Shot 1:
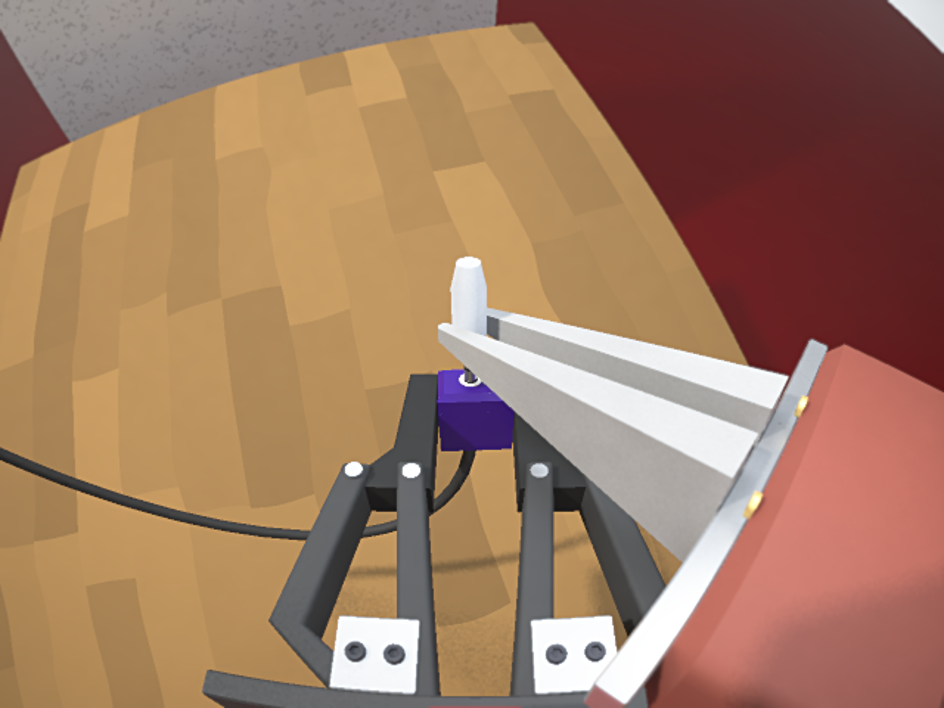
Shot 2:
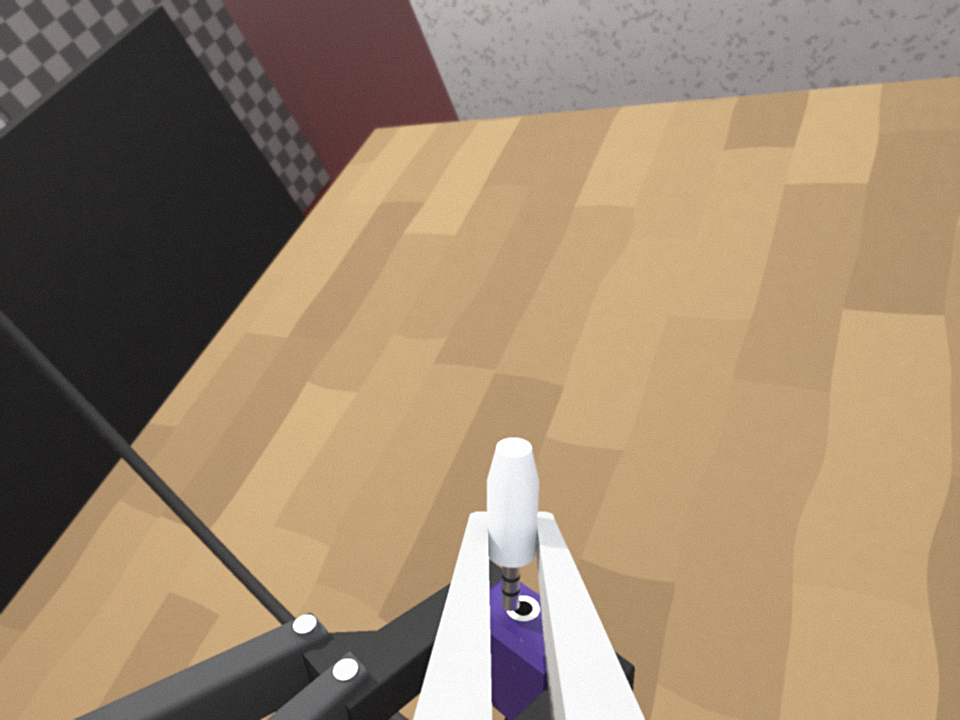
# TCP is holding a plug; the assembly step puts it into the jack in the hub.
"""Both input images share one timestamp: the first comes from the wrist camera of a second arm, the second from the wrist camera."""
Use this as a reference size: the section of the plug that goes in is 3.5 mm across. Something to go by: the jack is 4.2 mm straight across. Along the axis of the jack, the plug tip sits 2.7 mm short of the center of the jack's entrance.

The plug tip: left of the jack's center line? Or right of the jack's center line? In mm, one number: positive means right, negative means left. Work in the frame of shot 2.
-2.5

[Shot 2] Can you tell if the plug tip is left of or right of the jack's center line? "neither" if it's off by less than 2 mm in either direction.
Left

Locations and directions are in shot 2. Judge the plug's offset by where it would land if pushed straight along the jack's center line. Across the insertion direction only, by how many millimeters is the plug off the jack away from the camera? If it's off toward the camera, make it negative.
-2.5 mm

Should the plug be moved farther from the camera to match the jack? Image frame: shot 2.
Yes

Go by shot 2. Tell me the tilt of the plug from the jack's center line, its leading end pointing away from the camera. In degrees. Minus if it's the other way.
0
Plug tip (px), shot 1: (470, 379)
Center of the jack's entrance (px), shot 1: (470, 379)
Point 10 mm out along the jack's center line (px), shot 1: (470, 351)
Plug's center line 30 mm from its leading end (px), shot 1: (468, 286)
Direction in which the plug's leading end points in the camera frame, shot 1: [0.01, 0.82, 0.58]
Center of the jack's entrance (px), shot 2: (522, 608)
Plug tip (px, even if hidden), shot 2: (510, 606)
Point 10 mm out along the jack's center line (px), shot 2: (524, 569)
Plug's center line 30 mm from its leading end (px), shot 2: (513, 479)
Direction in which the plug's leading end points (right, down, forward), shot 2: [0.00, 0.91, 0.42]
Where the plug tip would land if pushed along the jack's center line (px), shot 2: (510, 616)
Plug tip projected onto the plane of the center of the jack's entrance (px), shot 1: (470, 386)

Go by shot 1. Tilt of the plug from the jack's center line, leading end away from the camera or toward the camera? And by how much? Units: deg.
0°
